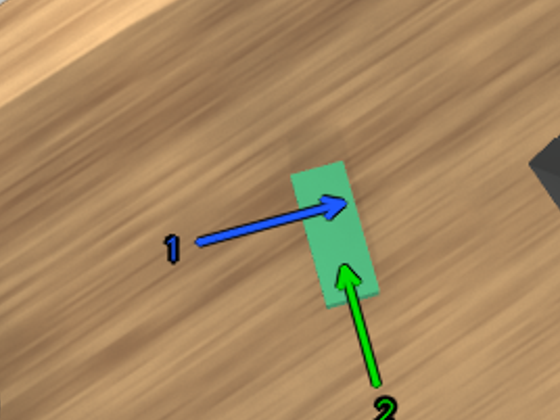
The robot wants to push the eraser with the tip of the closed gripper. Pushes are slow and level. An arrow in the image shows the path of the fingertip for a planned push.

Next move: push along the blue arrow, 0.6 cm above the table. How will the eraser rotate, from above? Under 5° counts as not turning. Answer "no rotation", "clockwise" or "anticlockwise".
clockwise
